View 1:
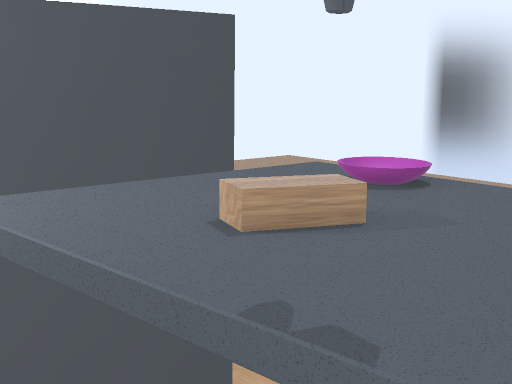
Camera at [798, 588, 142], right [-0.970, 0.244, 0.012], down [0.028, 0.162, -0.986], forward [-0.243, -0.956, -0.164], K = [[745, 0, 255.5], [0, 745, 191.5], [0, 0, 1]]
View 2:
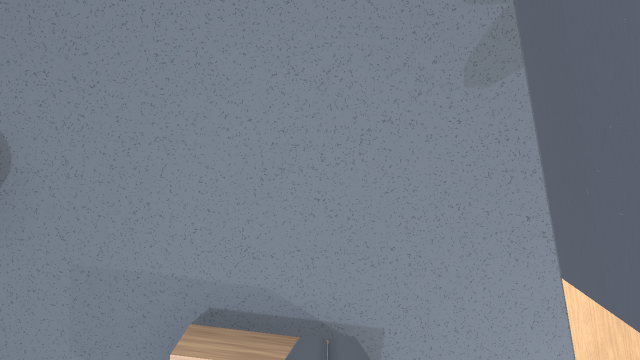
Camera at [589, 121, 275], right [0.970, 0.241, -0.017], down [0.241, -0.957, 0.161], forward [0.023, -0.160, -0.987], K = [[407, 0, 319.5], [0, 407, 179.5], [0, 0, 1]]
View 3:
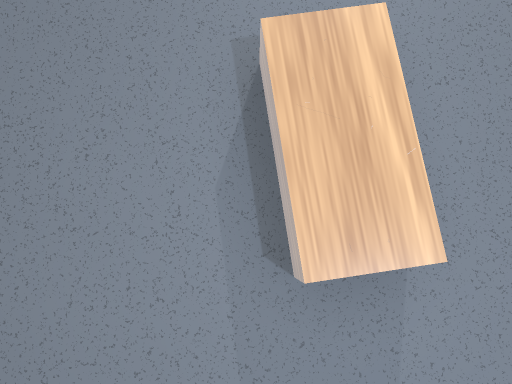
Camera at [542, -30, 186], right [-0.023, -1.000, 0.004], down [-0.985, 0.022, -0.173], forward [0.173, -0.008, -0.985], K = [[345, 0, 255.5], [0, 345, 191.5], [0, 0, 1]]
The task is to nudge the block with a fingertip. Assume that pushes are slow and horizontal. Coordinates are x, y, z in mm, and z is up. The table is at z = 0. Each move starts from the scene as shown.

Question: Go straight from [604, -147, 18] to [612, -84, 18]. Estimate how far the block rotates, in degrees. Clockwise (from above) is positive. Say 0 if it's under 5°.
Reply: -16

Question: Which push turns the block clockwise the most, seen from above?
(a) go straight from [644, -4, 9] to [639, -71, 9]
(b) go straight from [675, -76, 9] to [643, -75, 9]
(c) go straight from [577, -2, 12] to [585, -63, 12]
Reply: (a)

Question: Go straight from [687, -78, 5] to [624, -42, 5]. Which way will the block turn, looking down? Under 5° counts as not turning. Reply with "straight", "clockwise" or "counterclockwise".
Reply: counterclockwise

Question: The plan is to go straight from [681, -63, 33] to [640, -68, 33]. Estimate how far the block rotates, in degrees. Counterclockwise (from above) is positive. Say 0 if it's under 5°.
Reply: 0

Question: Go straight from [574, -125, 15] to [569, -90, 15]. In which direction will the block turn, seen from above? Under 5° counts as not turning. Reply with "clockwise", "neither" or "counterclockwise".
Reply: clockwise

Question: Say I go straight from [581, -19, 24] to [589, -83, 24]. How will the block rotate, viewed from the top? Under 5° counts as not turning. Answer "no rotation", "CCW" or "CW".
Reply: CCW

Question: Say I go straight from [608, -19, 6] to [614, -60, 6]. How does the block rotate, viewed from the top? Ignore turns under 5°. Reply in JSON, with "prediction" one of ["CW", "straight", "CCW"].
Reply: {"prediction": "CW"}

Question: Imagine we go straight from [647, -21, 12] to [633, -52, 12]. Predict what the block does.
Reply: It slides, and turns clockwise by about 15° (seen from above).
